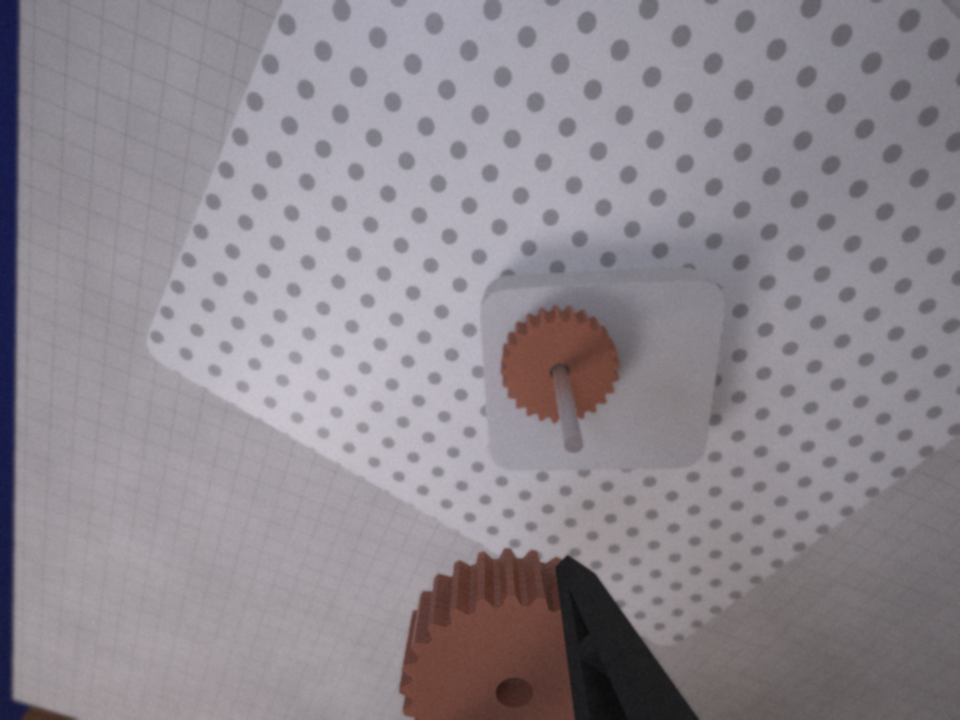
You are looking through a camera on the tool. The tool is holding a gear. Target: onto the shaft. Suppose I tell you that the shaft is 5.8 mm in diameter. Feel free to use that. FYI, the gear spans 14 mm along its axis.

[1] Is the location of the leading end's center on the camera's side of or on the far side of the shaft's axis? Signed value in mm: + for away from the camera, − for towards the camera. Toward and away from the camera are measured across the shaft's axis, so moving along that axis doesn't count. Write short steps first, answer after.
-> Leading end at [510, 635], shaft at [573, 445]
Gap along the axis ≈ 47.4 mm
Pushed straight on, it lands at [511, 499]
Its miss has a component of 51.0 px away from the camera
Scale that way ≈ 2.67 px/mm
Offset = 51.0 / 2.67 = 19.1 mm
Answer: 19.1

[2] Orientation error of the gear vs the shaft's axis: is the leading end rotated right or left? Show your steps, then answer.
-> Leading end at [510, 635]
10 mm back along its center line: [513, 673]
If it were straight, that would be at [509, 679]
The difference has a component of 3.8 px right
At about 4.72 px/mm, that's 3.8 / 4.72 = 0.8 mm
Its tail end leans asin(0.8 / 10) = 5° that way, so its leading end points left
Answer: left

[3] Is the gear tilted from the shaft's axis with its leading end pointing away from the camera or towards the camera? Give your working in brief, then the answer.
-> If it were straight, the gear would be seen about 53° from end-on
It's seen about 44° from end-on
Its tail end leans 53 - 44 = 9° towards the camera, so its leading end points away from the camera
Answer: away
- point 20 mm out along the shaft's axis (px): [582, 487]
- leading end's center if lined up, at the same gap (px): [598, 571]
